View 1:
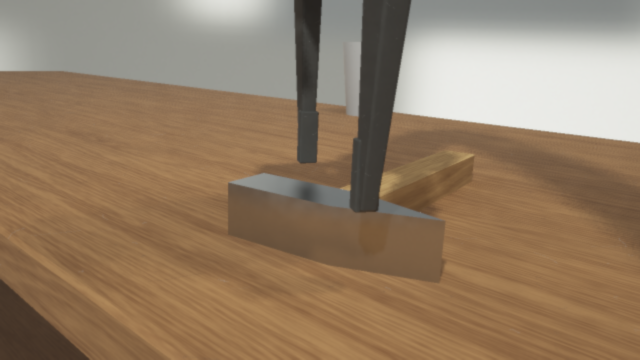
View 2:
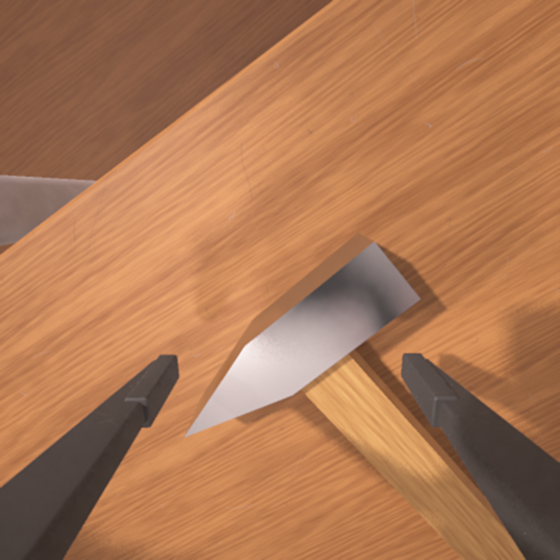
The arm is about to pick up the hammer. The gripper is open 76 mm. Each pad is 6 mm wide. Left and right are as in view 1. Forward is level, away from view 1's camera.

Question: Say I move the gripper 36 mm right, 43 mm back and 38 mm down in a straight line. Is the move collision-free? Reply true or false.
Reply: false
